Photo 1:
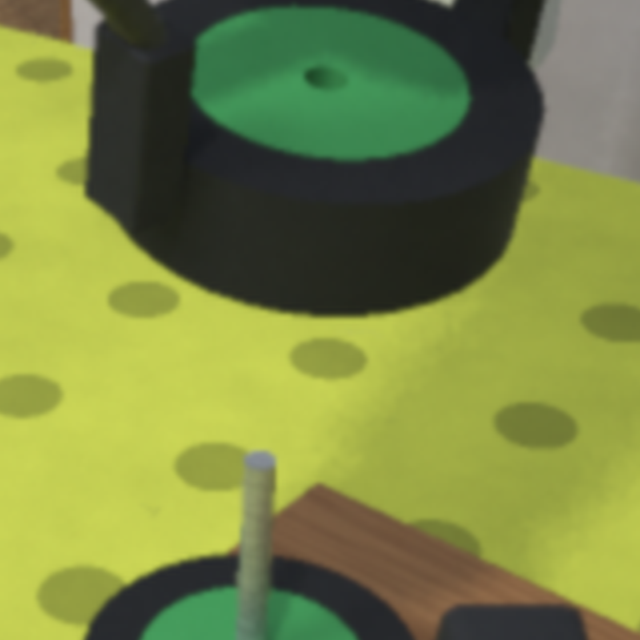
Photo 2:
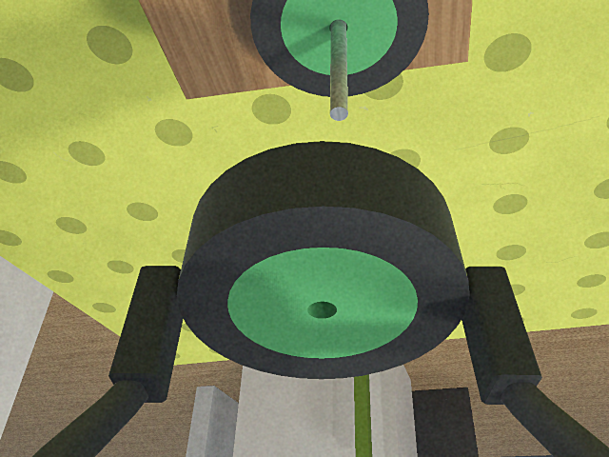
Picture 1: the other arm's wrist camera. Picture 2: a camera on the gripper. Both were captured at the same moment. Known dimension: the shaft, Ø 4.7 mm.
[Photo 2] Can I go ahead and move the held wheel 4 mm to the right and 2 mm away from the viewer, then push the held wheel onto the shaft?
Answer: No. Swing the held wheel's rear end 8.4° away from the viewer, pivoting on its leading end. Then make that move, and push it straight on.
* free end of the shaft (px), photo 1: (260, 460)
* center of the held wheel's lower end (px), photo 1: (307, 193)
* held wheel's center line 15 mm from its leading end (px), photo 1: (323, 92)
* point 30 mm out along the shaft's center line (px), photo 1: (269, 277)
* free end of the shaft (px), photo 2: (339, 114)
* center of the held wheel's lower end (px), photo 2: (321, 243)
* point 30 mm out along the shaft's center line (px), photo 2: (339, 204)
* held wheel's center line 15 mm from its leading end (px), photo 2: (322, 301)
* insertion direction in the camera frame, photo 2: [0.04, -0.81, 0.58]
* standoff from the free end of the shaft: 42 mm
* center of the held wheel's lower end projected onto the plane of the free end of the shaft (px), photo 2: (323, 107)
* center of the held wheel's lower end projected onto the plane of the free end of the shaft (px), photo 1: (290, 456)
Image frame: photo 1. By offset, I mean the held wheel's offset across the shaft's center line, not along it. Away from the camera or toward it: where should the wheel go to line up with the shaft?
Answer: Toward it
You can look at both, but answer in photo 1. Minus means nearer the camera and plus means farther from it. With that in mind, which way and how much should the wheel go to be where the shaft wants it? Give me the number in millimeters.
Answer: -1 mm
